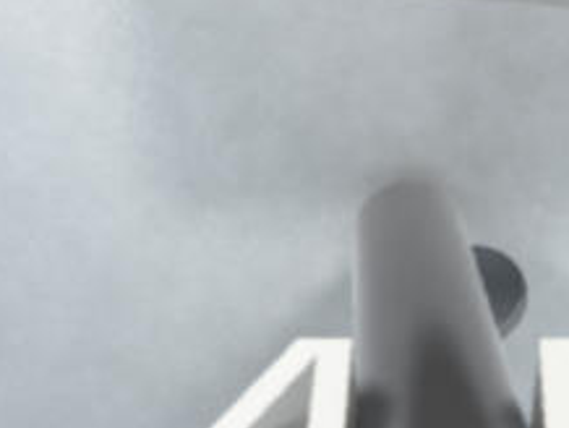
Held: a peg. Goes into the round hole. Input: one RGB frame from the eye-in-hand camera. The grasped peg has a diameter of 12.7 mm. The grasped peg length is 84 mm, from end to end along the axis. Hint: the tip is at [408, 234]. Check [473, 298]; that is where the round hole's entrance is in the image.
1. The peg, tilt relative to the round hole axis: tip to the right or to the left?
left

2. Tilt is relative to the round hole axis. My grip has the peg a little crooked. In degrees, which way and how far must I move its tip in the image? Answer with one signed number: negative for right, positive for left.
-2.8°

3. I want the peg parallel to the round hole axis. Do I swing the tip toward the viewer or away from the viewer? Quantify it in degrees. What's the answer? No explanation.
away, 0.5°

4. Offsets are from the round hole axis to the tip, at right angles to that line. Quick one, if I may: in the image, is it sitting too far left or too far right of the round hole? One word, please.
left

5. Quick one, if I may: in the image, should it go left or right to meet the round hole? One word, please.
right

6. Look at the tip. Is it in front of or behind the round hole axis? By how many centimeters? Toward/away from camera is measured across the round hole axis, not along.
in front, 0.91 cm

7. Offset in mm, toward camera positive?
9.1 mm

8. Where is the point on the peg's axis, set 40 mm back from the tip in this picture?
[434, 398]

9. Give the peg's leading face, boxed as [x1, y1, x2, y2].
[365, 191, 450, 275]

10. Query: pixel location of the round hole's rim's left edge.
[419, 303]

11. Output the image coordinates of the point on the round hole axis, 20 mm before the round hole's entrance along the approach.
[484, 371]

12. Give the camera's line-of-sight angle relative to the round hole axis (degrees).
22.1°

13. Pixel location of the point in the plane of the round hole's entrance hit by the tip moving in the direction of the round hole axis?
[408, 229]

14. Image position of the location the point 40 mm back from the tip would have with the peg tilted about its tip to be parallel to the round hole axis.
[409, 397]
